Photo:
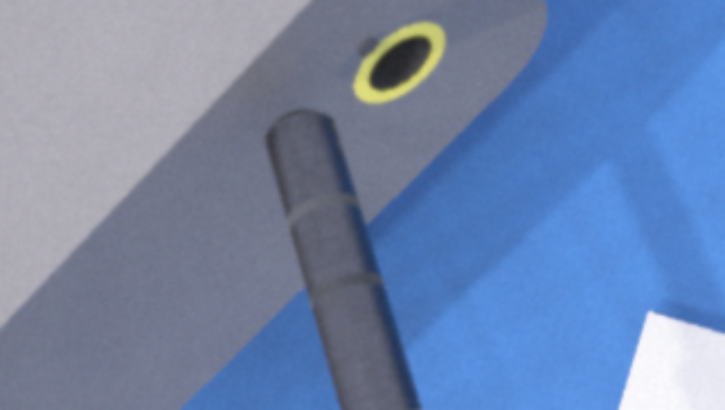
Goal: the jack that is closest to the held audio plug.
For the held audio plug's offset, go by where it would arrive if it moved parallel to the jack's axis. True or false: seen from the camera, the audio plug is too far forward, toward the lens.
True
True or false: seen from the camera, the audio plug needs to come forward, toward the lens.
False
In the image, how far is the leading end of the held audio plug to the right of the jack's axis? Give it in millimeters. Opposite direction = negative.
-11
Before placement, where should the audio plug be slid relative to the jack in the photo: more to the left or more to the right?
It should be slid more to the right.
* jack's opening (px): [400, 63]
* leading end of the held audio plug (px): [297, 123]
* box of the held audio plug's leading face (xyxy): [272, 109, 321, 136]
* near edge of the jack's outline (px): [389, 46]
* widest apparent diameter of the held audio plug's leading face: 51 px
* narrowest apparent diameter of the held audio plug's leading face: 25 px
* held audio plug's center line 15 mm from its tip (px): [341, 274]
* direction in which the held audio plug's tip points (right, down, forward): [-0.29, -0.87, 0.40]
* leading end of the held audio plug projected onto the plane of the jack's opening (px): [278, 98]
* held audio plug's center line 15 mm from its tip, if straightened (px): [390, 248]
